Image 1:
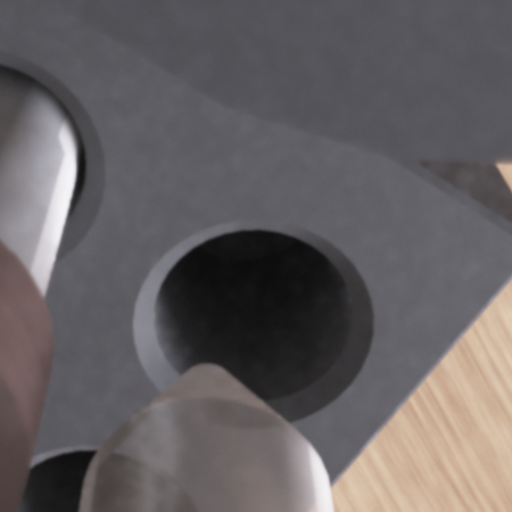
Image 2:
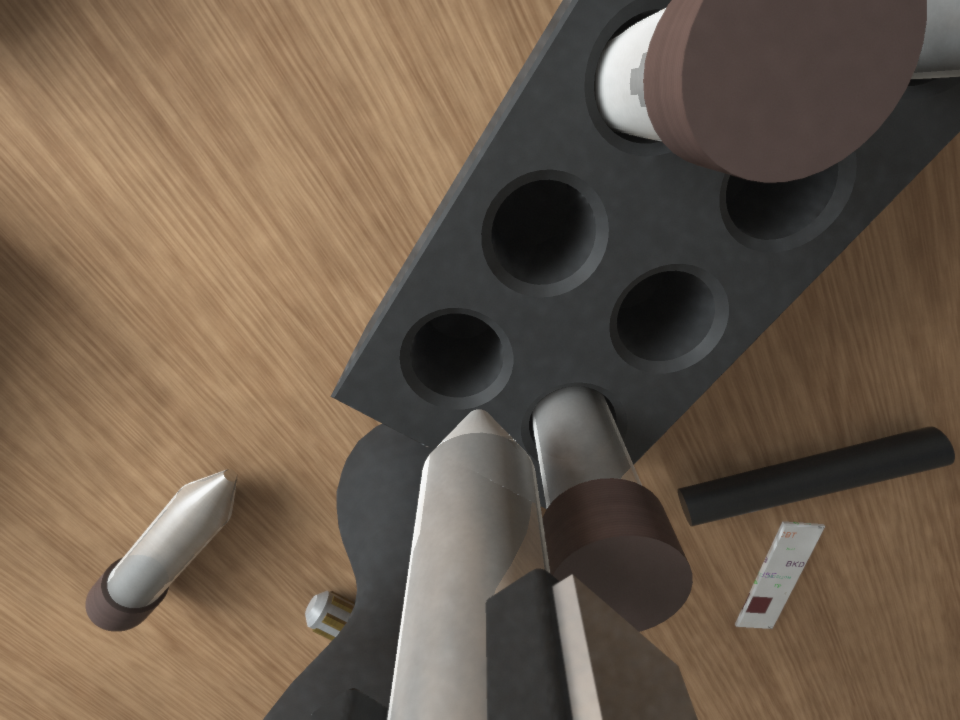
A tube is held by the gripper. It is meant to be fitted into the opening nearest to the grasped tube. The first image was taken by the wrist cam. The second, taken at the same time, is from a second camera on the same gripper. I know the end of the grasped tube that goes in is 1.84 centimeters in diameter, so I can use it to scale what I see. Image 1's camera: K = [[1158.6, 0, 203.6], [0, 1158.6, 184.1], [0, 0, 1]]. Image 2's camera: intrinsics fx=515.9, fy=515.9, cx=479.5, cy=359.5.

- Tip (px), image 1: (206, 386)
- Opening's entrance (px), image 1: (253, 328)
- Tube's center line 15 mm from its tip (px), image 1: (206, 492)
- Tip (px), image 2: (478, 419)
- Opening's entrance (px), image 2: (456, 361)
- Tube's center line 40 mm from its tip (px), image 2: (479, 610)
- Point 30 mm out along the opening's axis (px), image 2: (449, 443)
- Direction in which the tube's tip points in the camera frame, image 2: [0.00, -0.48, 0.88]
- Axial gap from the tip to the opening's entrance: 17 mm
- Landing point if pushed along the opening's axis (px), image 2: (478, 377)
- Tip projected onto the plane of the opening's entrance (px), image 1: (206, 293)

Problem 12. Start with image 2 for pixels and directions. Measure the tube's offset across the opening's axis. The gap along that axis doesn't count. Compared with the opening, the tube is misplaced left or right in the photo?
Right

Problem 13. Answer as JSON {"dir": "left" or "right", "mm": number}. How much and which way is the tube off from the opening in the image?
{"dir": "right", "mm": 5}

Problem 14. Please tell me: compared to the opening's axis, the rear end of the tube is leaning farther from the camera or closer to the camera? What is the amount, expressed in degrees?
Farther, 2.1°

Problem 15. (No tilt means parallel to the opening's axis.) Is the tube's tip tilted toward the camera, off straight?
Yes.

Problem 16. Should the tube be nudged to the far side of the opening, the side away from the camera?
No

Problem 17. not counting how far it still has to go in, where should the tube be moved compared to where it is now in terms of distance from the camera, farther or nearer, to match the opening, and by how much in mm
nearer, 4 mm

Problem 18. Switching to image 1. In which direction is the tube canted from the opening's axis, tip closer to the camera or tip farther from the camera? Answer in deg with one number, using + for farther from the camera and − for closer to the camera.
2.1

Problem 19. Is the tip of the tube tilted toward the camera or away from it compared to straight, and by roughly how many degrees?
Away from the camera, 2.1°

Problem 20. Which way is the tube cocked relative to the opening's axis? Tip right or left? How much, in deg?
0.0°
